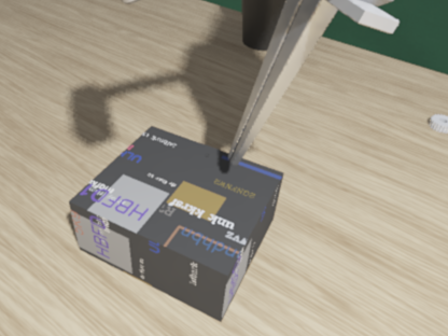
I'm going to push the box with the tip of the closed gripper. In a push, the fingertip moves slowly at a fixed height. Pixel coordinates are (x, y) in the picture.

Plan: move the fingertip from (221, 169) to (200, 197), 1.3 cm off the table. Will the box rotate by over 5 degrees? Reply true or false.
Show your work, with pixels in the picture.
In the picture, it goes mostly down.
The center of mass is at (181, 211). Projected to the push's height, it's at (181, 222).
The push's line passes through the center of mass.
Pushing down, through the center of mass, slides it with almost no turn.
Answer: false
